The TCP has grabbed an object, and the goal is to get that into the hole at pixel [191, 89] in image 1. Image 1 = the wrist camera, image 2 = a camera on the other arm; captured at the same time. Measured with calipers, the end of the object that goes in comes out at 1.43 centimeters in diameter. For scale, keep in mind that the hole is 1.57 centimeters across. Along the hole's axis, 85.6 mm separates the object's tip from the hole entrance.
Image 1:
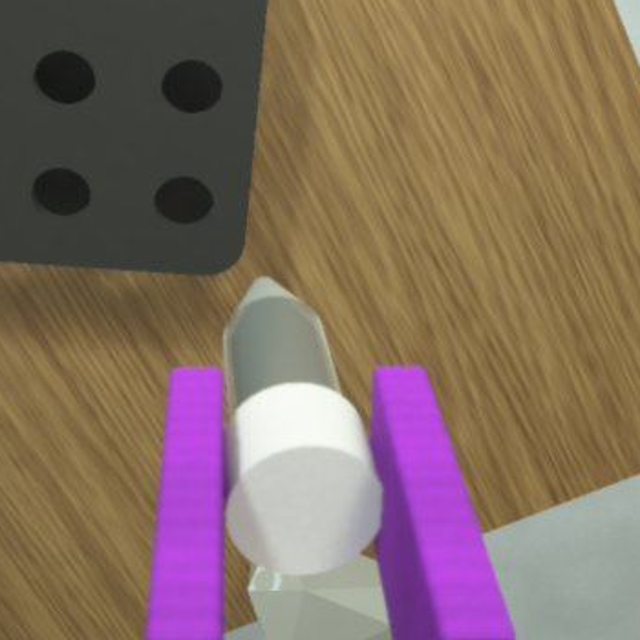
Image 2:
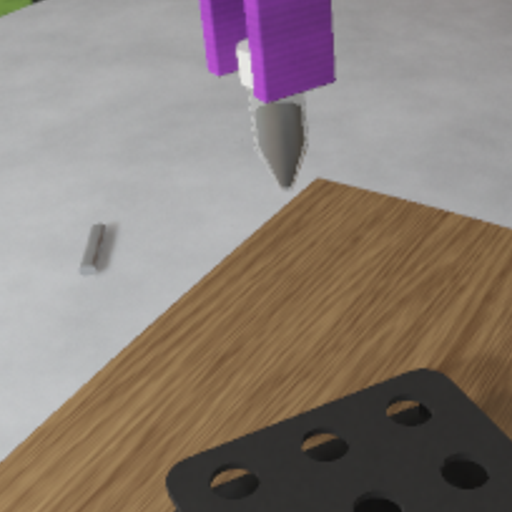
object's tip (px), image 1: [263, 286]
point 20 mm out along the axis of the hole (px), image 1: [188, 121]
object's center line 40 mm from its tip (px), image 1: [303, 501]
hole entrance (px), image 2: [325, 444]
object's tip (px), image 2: [286, 188]
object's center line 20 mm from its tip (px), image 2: [279, 120]
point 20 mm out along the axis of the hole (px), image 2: [324, 397]
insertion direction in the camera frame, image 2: [0.08, 0.73, 0.68]
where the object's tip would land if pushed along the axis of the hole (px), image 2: [297, 420]
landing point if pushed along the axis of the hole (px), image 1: [248, 83]

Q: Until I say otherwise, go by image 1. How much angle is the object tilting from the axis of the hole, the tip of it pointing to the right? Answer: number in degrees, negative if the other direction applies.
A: -4

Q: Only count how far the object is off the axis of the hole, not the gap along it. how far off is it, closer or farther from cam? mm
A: closer, 1.7 mm

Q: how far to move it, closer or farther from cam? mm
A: farther, 1.7 mm

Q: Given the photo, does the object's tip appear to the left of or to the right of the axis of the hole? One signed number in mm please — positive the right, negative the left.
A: 14.2

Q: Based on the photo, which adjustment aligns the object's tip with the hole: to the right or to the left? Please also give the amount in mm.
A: left, 14.2 mm
